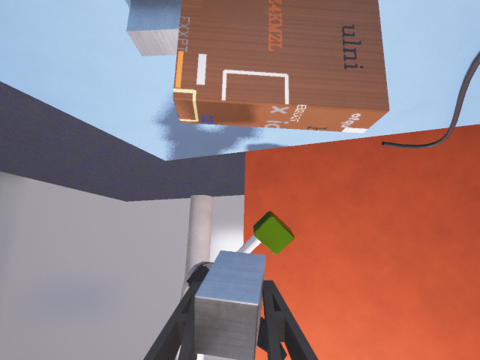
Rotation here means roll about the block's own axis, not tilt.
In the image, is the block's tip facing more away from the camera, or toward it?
away
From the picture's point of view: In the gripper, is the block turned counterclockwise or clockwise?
clockwise
